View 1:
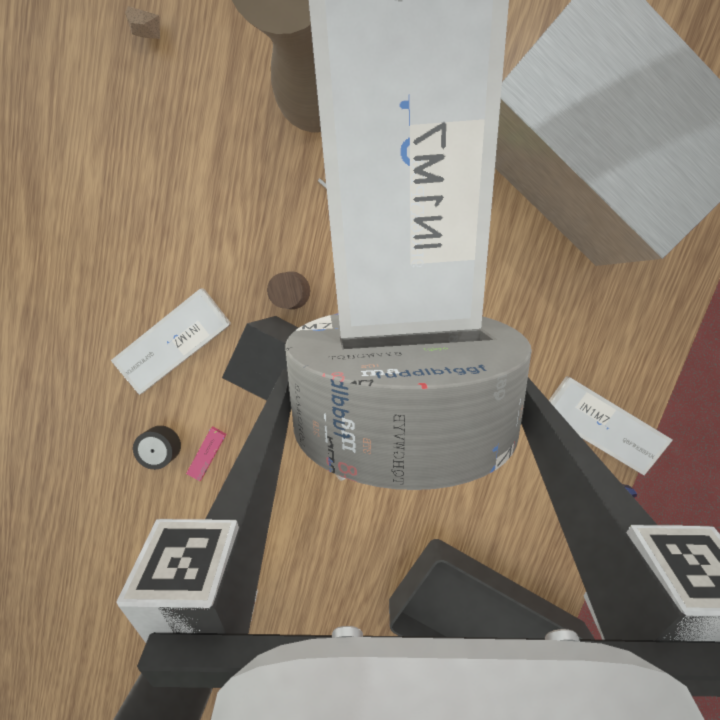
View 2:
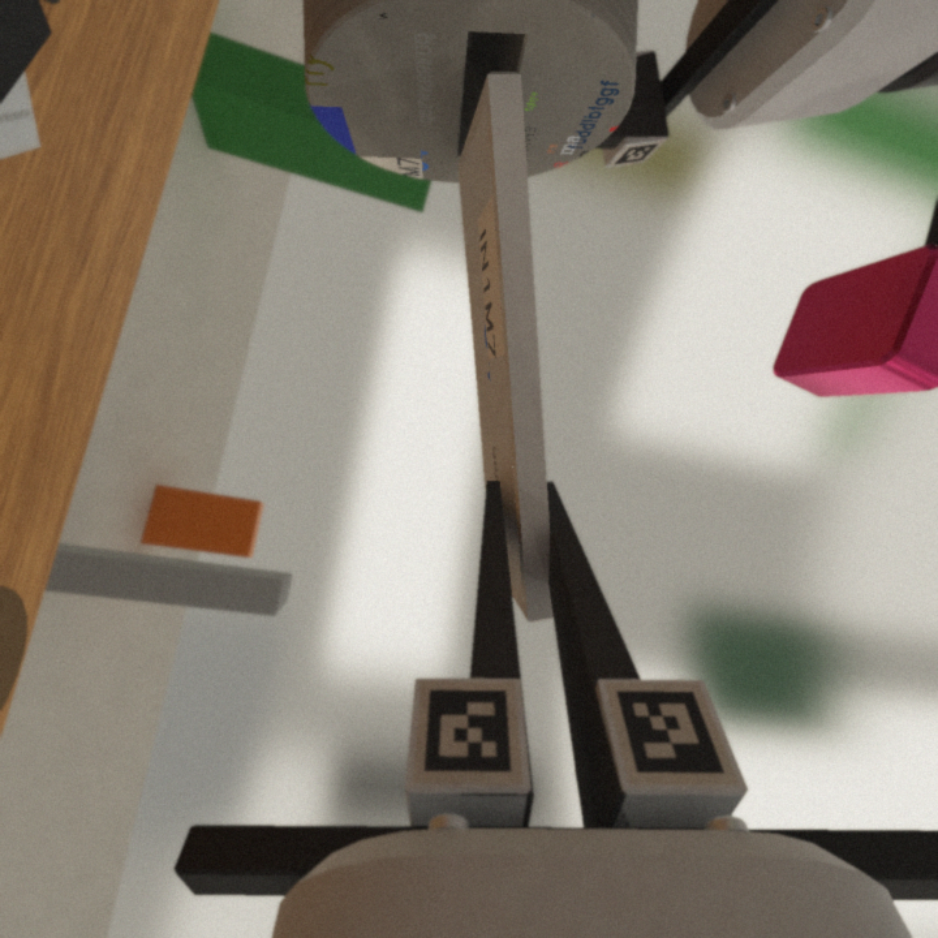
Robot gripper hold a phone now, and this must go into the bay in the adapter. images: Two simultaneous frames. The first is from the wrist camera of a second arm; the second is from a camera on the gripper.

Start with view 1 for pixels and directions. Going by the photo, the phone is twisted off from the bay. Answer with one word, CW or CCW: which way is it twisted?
CW
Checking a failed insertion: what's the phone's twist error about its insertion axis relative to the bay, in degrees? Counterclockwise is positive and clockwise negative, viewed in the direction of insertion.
-5.6°
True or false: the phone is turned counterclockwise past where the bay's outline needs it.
False
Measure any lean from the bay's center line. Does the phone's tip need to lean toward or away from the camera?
It needs to lean toward the camera.
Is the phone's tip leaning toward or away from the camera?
It's leaning away from the camera.
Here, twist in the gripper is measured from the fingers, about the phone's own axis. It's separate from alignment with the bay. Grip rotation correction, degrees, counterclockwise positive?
+9.3°
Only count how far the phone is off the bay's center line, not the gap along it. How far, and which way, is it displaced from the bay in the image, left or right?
2.4 mm left
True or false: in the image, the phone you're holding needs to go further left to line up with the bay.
False
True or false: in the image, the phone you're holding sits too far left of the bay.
True
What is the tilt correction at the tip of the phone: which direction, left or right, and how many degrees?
Left, 1.5°
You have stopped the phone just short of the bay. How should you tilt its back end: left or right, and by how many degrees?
Right, 1.5°
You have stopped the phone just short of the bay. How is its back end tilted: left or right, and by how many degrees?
Left, 1.5°
